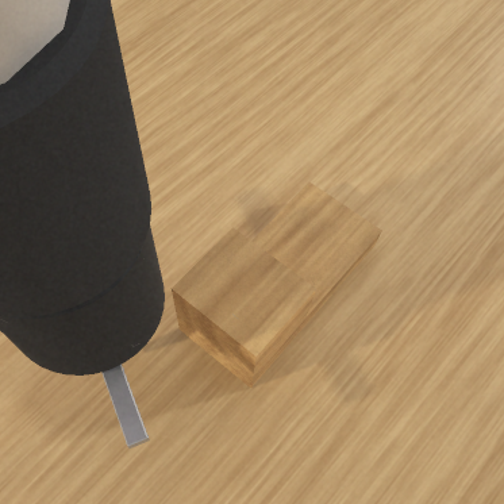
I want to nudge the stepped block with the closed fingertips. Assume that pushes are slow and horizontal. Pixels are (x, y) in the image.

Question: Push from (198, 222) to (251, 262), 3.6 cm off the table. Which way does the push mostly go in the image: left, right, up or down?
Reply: right

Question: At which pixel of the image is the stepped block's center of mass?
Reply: (266, 289)

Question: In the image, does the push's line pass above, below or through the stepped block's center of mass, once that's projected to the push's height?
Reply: Through it

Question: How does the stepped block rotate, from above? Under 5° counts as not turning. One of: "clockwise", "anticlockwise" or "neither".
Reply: neither
